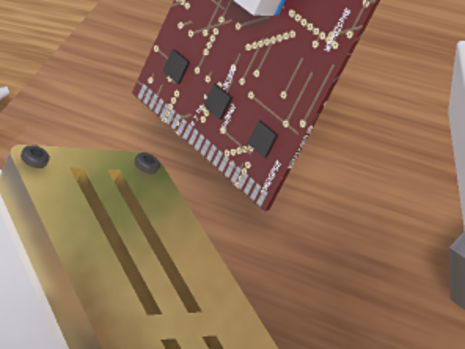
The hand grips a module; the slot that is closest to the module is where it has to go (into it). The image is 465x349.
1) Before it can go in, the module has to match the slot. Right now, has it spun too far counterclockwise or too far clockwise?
counterclockwise

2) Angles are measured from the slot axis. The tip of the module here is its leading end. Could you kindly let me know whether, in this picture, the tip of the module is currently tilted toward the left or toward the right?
The tip is tilted toward the right.

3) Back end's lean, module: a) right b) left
b

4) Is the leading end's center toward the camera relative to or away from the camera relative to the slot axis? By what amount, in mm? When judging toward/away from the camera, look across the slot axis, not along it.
0 mm

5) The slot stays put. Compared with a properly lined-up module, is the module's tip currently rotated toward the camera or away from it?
The tip is rotated 4° toward the camera.

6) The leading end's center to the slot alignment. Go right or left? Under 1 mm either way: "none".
none
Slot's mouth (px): [151, 236]
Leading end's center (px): [196, 149]
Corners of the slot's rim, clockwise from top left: [107, 169], [120, 170], [202, 312], [188, 312]
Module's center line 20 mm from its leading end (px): [234, 72]
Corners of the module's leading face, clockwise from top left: [132, 94], [137, 93], [267, 210], [263, 211]
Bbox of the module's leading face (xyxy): [132, 93, 267, 211]
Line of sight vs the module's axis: 65°
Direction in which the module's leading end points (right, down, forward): [-0.42, 0.85, 0.31]
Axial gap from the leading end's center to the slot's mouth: 25 mm
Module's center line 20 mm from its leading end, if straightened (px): [236, 75]
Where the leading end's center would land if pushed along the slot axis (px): [150, 236]
